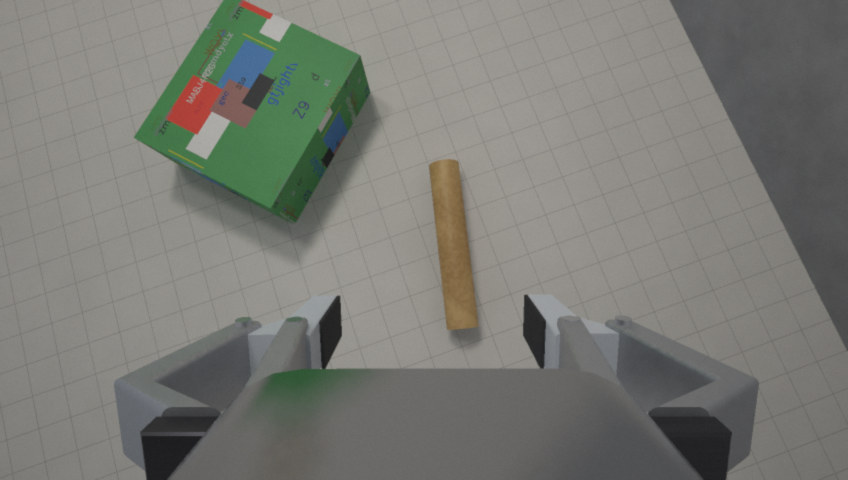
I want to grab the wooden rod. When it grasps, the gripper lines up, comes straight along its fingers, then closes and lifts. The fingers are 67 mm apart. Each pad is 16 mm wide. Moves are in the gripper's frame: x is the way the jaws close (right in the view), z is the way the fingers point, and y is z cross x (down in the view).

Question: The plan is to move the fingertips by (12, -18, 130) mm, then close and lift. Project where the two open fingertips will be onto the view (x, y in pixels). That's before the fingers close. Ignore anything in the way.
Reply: (397, 219) and (501, 219)

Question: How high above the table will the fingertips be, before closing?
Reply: 9 mm

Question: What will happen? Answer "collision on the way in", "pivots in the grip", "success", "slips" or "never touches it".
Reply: success
